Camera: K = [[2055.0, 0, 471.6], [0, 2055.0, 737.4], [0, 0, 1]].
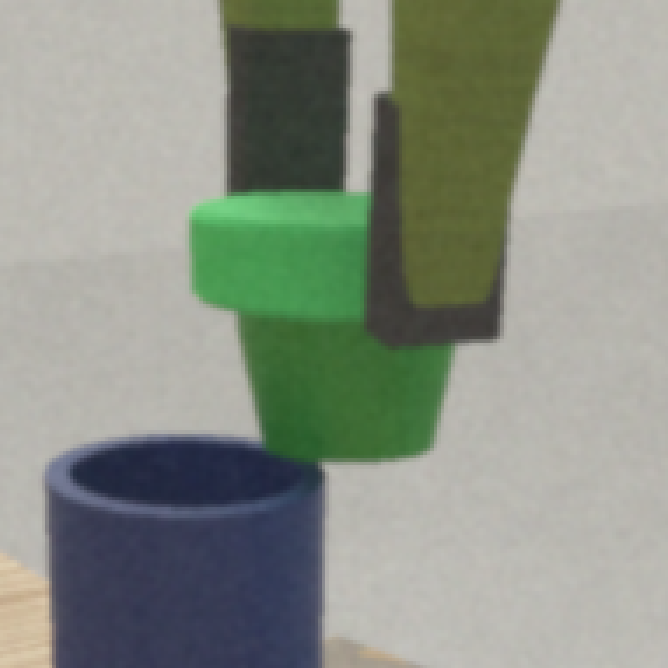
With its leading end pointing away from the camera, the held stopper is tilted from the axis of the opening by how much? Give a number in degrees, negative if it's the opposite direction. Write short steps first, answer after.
If it were straight, the held stopper would be seen about 74° from end-on
It's seen about 78° from end-on
Its upper end leans 78 - 74 = 4° farther from the camera, so its leading end points closer to the camera
So: -4

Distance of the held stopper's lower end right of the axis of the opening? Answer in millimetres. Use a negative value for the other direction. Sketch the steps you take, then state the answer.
Leading end at [348, 444], opening at [186, 472]
Gap along the axis ≈ 1.4 mm
Pushed straight in, it lands at [348, 454]
Its miss has a component of 161.3 px right
Scale that way ≈ 7.59 px/mm
Offset = 161.3 / 7.59 = 21.3 mm
So: 21.3

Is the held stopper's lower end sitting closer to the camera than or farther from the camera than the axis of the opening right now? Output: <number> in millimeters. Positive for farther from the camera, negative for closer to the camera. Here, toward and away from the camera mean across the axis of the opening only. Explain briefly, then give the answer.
Leading end at [348, 444], opening at [186, 472]
Gap along the axis ≈ 1.4 mm
Pushed straight in, it lands at [348, 454]
Its miss has a component of 21.1 px farther from the camera
Scale that way ≈ 2.2 px/mm
Offset = 21.1 / 2.2 = 9.6 mm
So: 9.6

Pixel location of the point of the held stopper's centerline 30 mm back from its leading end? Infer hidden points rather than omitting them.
[348, 216]

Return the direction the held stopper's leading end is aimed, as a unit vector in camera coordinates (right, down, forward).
[-0.02, 0.94, 0.35]

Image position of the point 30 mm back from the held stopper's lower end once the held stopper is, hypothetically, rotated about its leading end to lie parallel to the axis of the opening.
[353, 218]

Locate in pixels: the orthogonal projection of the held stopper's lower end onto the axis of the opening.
[186, 461]
